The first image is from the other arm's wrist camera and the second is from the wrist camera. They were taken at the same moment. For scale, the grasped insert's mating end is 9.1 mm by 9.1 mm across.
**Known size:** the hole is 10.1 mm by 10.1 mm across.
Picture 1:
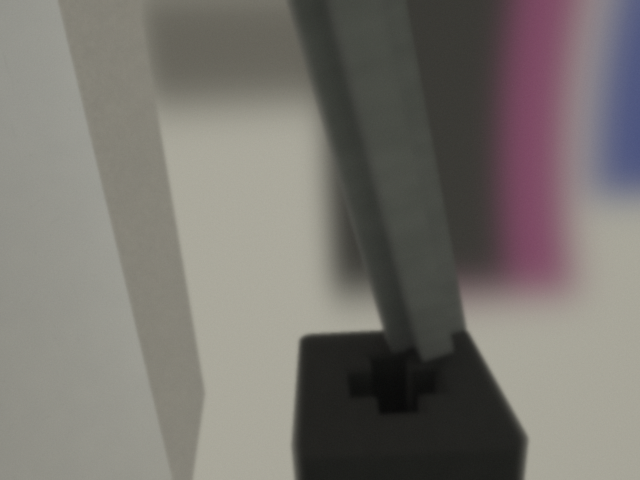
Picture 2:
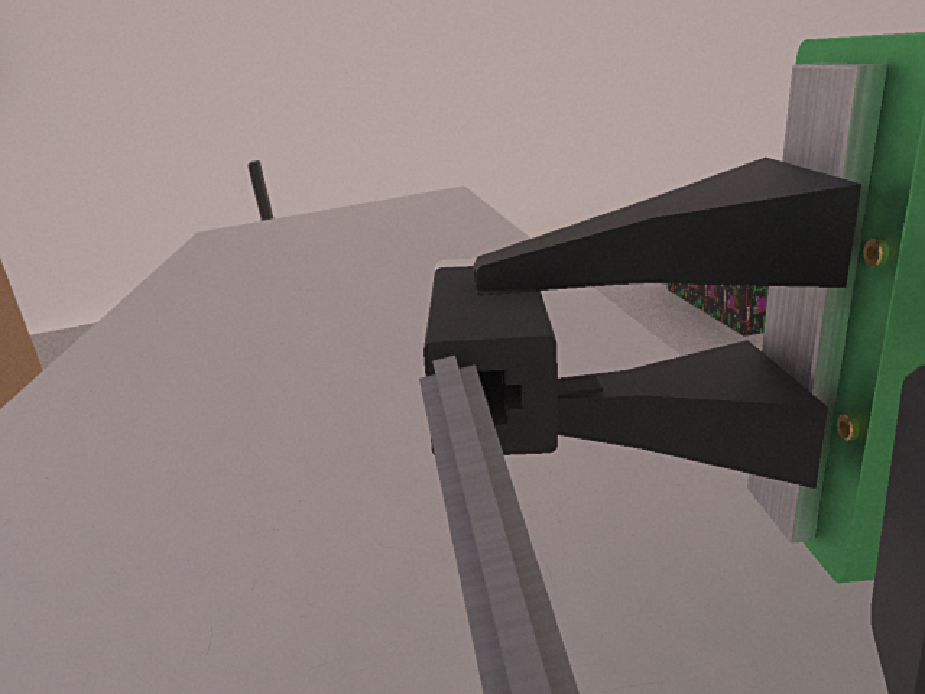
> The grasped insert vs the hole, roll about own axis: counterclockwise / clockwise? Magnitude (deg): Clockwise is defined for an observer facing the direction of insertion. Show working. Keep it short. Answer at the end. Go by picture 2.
Across its tip, its midline runs from [423, 384] to [473, 372]
Matched to the hole, that would run from [423, 382] to [473, 375]
So it's rolled about 8° counterclockwise
Final answer: counterclockwise, 8 degrees
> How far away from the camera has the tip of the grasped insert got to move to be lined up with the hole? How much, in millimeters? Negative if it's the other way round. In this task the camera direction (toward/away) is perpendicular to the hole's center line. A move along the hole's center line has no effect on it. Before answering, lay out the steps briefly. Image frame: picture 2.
Picture 2: tip at [448, 378], hole at [492, 399]
Picture 1: tip at [425, 334], hole at [394, 380]
Let g be the gap along the axis, d the offset away from picture 2's camera, and s the offset to the right in picture 2
s ≈ -7.1 mm
In picture 2 it looks -3.8 mm out along the axis: 0.45 g + 0.89 d + 0.06 s = -3.8
In picture 1 it looks 5.5 mm out along the axis: 0.81 g - 0.06 d - 0.58 s = 5.5
Solving: g = 1.4 mm, d = -4.5 mm
Final answer: +4.5
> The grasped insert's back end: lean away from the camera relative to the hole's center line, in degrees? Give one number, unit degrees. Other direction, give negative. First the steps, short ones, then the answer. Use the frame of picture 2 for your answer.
If it were straight, the grasped insert would be seen about 25° from end-on
It's seen about 38° from end-on
Its back end leans 38 - 25 = 13° away from the camera, so its tip points towards the camera
Final answer: +13
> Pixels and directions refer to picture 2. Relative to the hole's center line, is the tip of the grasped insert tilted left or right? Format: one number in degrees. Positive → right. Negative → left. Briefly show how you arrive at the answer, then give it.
Tip at [448, 378]
50 mm back along its center line: [524, 669]
If it were straight, that would be at [436, 600]
The difference has a component of 86.8 px right
At about 10.04 px/mm, that's 86.8 / 10.04 = 8.6 mm
Its back end leans asin(8.6 / 50) = 10° that way, so its tip points left
Final answer: -10
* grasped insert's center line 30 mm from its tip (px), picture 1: [366, 92]
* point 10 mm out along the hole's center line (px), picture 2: [494, 429]
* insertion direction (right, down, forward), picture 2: [0.01, -0.37, 0.93]
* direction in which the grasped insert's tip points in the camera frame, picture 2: [-0.16, -0.56, 0.81]
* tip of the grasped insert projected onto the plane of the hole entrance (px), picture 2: [448, 375]
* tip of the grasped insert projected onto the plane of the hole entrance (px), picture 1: [425, 344]
